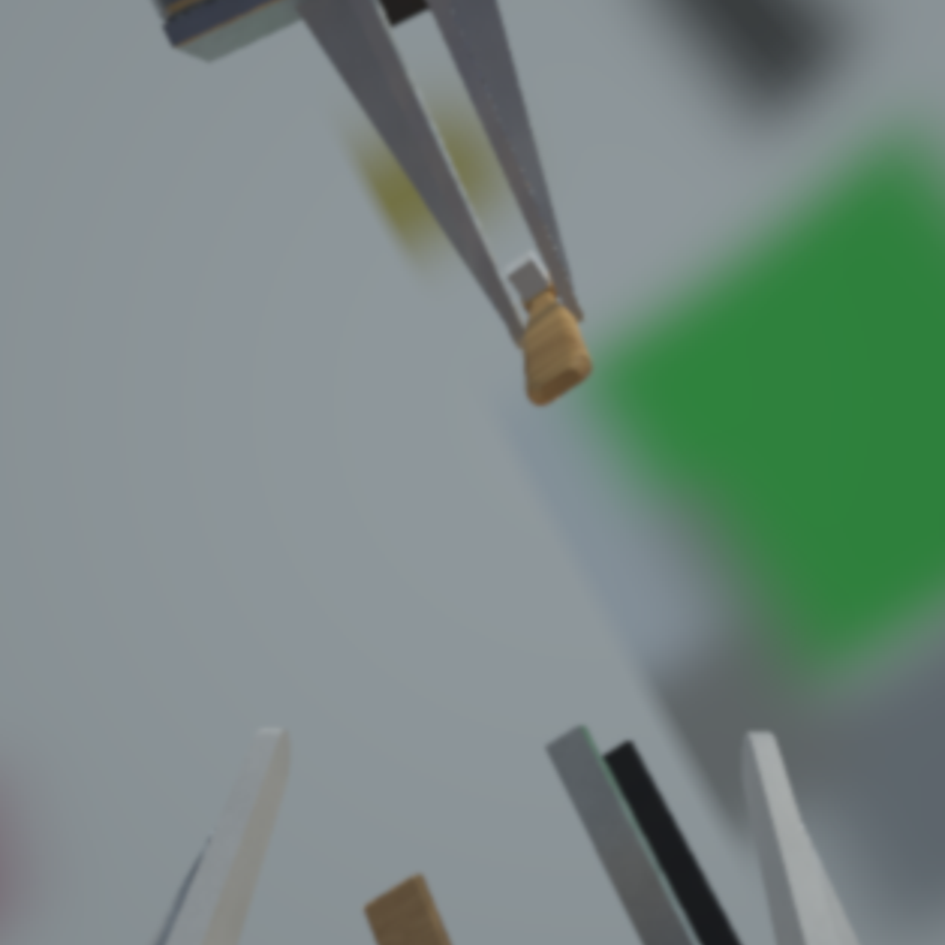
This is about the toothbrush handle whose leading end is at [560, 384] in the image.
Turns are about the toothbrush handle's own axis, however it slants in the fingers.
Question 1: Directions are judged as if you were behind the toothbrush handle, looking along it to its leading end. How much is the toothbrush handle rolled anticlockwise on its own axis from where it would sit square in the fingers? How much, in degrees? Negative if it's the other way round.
-10
